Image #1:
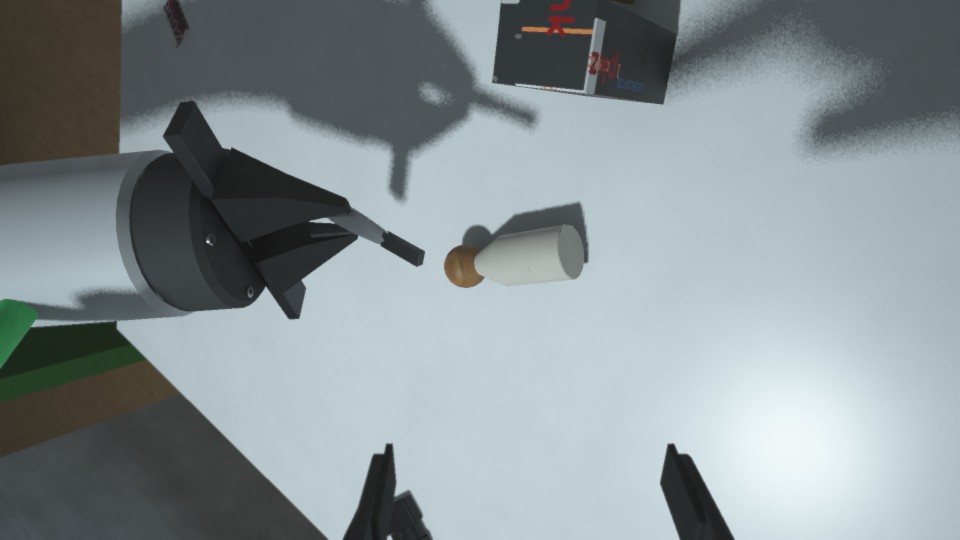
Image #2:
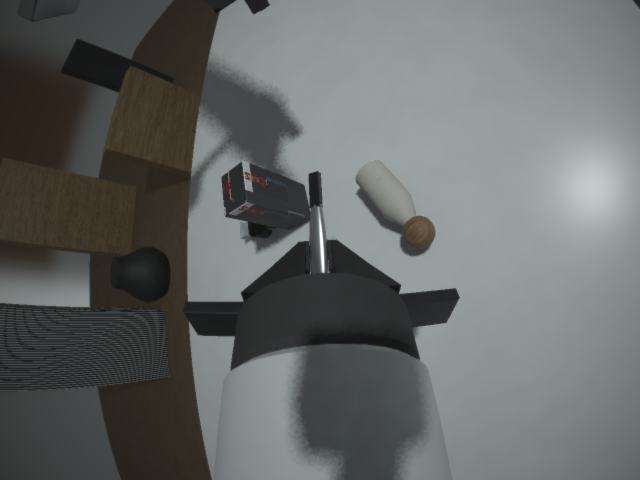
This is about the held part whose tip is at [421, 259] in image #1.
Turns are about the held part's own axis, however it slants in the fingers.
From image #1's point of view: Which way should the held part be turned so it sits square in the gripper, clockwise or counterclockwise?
Counterclockwise
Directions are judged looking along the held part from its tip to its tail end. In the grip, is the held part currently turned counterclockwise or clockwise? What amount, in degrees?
Clockwise, 31.5°
